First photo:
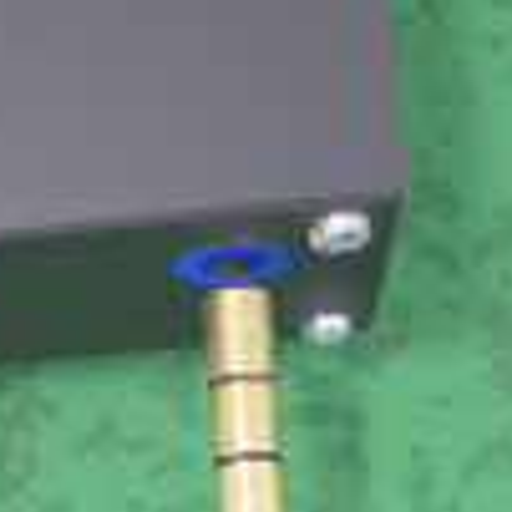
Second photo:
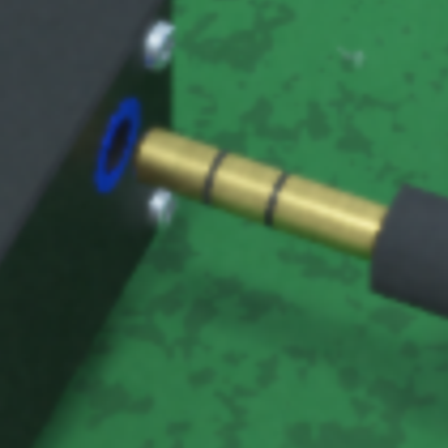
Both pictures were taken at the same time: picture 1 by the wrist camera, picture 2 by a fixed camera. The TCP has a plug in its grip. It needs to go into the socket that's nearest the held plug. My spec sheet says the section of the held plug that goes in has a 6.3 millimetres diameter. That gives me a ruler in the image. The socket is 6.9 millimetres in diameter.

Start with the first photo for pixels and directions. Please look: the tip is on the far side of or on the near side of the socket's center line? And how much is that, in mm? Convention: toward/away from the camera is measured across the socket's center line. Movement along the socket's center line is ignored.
0.0 mm
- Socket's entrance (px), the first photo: (233, 263)
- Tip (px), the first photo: (235, 289)
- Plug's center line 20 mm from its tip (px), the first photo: (250, 495)
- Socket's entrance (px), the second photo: (117, 145)
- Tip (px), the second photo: (139, 152)
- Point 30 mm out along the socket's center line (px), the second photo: (366, 231)
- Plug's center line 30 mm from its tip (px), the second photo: (389, 238)
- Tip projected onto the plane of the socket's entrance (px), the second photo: (118, 144)
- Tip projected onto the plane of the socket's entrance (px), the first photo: (234, 263)
